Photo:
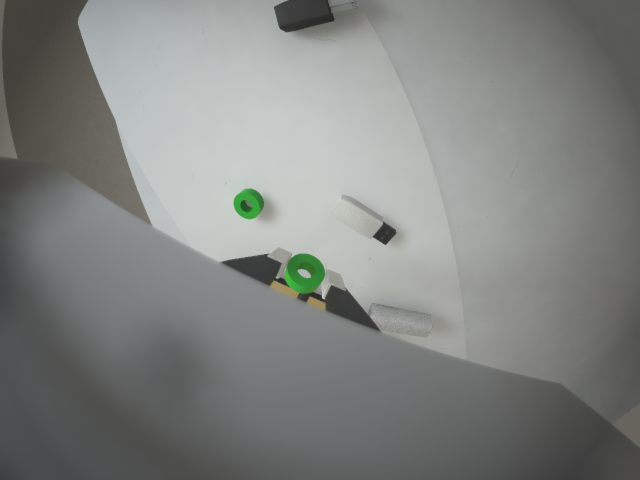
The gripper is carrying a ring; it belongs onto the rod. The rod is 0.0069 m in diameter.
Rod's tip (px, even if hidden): x=306, y=290
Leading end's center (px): x=302, y=276
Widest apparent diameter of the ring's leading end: 37 px
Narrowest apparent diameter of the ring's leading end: 31 px

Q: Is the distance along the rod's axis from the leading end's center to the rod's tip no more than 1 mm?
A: No
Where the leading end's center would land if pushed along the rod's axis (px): x=295, y=291
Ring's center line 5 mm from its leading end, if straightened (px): x=305, y=271

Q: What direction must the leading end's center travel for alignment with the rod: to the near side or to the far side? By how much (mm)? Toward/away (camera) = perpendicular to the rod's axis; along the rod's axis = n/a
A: 5.0 mm to the far side

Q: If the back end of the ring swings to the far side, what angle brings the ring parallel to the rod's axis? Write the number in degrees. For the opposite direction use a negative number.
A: +13

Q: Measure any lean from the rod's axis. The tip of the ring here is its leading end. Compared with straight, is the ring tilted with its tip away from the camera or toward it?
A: It's tilted with its tip away from the camera.
